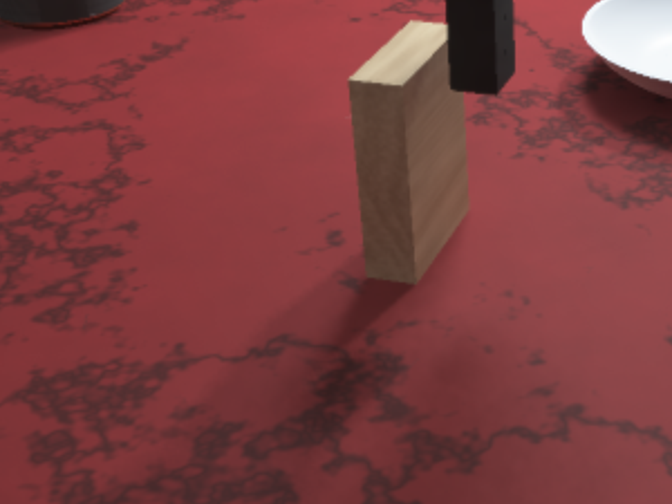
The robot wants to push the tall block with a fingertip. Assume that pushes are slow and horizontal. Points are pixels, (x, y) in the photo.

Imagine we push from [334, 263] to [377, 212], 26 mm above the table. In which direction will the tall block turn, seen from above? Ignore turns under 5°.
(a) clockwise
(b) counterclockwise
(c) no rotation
c
